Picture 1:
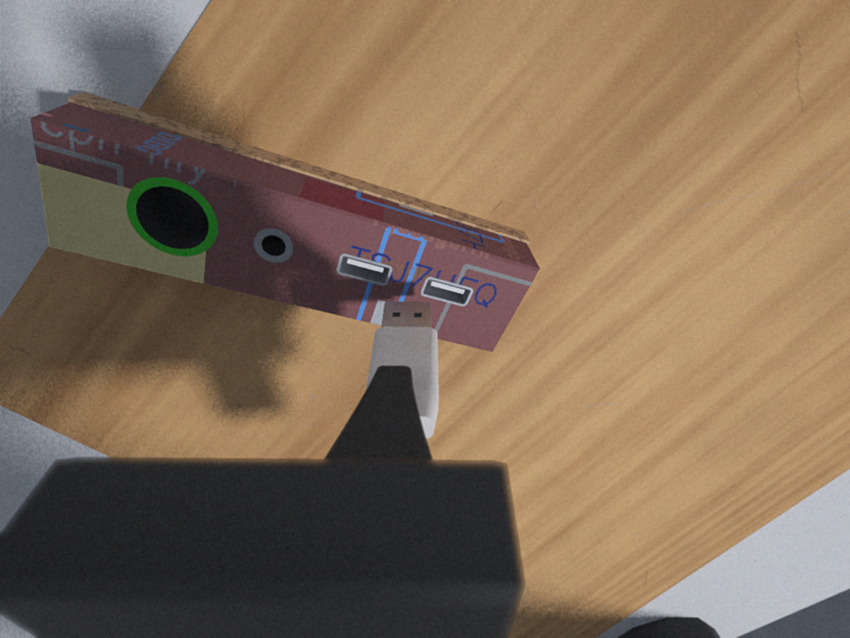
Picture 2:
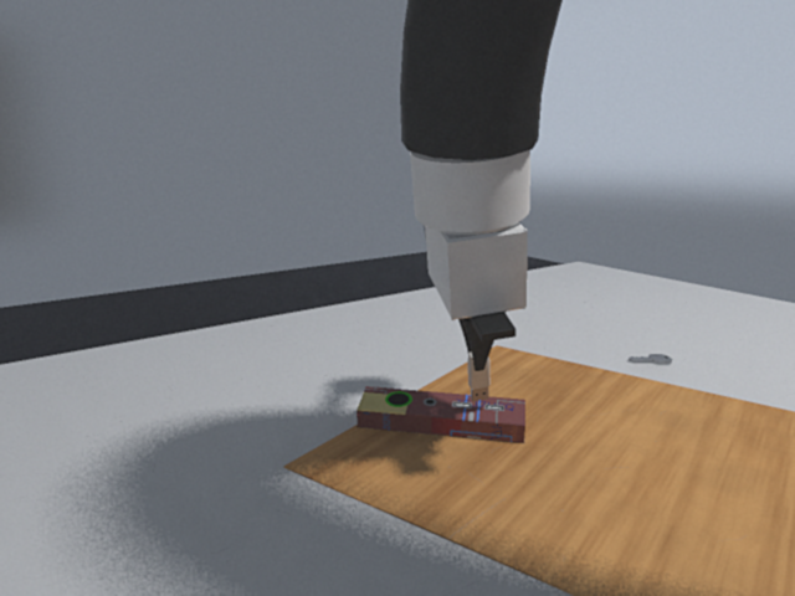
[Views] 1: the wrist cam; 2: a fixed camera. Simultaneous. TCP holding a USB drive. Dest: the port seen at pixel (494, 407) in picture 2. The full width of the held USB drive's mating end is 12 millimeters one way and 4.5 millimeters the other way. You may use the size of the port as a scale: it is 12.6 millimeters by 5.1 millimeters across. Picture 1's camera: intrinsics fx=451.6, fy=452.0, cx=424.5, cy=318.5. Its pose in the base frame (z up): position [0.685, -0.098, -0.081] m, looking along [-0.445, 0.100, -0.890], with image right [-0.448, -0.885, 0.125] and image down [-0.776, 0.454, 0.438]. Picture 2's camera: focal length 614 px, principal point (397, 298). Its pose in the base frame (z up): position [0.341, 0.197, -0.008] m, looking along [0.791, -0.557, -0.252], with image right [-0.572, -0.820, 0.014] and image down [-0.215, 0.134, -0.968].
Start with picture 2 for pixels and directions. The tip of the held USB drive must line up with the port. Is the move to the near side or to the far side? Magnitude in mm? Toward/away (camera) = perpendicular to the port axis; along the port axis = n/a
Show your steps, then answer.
Picture 2: tip at (479, 398), port at (494, 407)
Picture 1: tip at (408, 308), port at (447, 291)
Let g be the gap along the axis, d the offset away from picture 2's camera, and s the offset to the right in picture 2
s ≈ -10.7 mm
In picture 2 it looks 5.3 mm out along the axis: 0.81 g + 0.58 d + 0.01 s = 5.3
In picture 1 it looks 2.3 mm out along the axis: 0.56 g - 0.73 d + 0.4 s = 2.3
Solving: g = 8.5 mm, d = -2.5 mm
Answer: 2.5 mm to the far side
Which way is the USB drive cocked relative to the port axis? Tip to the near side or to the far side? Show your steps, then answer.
If it were straight, the USB drive would be seen about 55° from end-on
It's seen about 53° from end-on
Its tail end leans 55 - 53 = 2° to the near side, so its tip points to the far side
Answer: Far side
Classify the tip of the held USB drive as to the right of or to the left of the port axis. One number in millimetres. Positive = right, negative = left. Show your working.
Tip at (479, 398), port at (494, 407)
Gap along the axis ≈ 8.4 mm
Pushed straight in, it lands at (479, 408)
Its miss has a component of 15.1 px left
Scale that way ≈ 1.41 px/mm
Offset = 15.1 / 1.41 = 10.7 mm
Answer: -10.7
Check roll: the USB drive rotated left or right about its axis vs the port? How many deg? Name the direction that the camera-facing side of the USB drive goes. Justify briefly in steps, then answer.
Across its tip, its midline runs from (471, 400) to (488, 397)
Matched to the port, that would run from (471, 398) to (488, 399)
So it's rolled about 19° right
Answer: 19 deg right
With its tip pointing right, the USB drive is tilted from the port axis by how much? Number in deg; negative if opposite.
3
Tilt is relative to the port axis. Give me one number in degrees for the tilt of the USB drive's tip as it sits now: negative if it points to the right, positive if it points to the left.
-3°
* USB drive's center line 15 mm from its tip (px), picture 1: (405, 347)
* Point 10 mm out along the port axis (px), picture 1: (450, 313)
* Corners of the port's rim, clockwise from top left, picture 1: (428, 278), (471, 290), (464, 304), (422, 293)
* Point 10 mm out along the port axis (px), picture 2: (495, 396)
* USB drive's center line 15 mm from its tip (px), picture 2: (479, 381)
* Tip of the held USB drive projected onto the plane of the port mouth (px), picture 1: (407, 290)
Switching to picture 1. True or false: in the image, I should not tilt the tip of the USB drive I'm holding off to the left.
False
